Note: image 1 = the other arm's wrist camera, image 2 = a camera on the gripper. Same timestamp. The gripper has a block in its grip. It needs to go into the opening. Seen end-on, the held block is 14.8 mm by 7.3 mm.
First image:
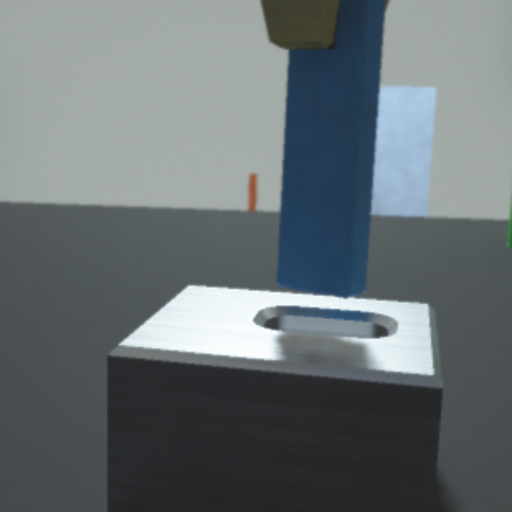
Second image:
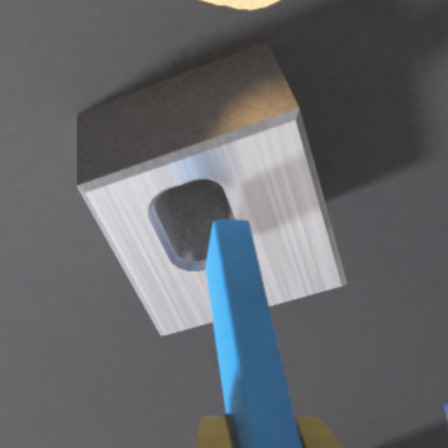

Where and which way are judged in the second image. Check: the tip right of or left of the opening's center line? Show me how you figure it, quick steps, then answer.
Tip at [226, 244], opening at [199, 227]
Gap along the axis ≈ 6.6 mm
Pushed straight in, it lands at [221, 223]
Its miss has a component of 21.8 px right
Scale that way ≈ 4.75 px/mm
Offset = 21.8 / 4.75 = 4.6 mm
So: Right
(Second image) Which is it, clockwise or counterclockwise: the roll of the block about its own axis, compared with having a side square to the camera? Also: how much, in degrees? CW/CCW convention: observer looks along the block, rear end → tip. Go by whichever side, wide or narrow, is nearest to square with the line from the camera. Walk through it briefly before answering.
Across its tip, its midline runs from [212, 243] to [240, 244]
Square to the camera, that would run from [212, 246] to [240, 241]
So it's rolled about 15° clockwise
So: 15° clockwise
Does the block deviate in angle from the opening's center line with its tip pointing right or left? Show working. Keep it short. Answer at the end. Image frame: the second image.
Tip at [226, 244]
30 mm back along its center line: [248, 364]
If it were straight, that would be at [256, 363]
The difference has a component of 7.6 px left
At about 5.96 px/mm, that's 7.6 / 5.96 = 1.3 mm
Its rear end leans asin(1.3 / 30) = 2° that way, so its tip points right
So: Right
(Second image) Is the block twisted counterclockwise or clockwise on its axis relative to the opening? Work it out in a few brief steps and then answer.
Across its tip, its midline runs from [212, 243] to [240, 244]
Matched to the opening, that would run from [212, 247] to [240, 240]
So it's rolled about 24° clockwise
So: Clockwise
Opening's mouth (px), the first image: [325, 320]
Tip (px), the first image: [320, 290]
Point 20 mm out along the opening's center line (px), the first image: [330, 211]
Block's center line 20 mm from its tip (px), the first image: [327, 176]
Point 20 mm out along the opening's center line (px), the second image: [214, 295]
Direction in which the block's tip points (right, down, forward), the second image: [0.04, -0.64, 0.77]
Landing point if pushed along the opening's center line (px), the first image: [318, 327]
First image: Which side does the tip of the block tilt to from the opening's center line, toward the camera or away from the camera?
Toward
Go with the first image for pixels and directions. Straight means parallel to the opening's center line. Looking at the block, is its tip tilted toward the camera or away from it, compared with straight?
toward
